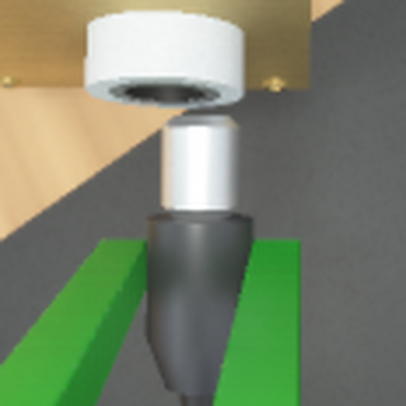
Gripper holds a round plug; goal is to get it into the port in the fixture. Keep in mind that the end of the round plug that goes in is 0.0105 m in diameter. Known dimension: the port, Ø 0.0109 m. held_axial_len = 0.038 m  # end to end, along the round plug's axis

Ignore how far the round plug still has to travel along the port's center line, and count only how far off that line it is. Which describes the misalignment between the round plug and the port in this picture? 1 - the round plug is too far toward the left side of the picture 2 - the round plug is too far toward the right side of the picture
2
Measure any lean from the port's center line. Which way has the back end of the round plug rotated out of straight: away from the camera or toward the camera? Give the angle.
Away from the camera, 11.2°
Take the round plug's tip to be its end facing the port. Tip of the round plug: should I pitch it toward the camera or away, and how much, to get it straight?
Away, 11.2°
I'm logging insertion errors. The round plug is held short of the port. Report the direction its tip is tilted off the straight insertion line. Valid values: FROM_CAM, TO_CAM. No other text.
TO_CAM
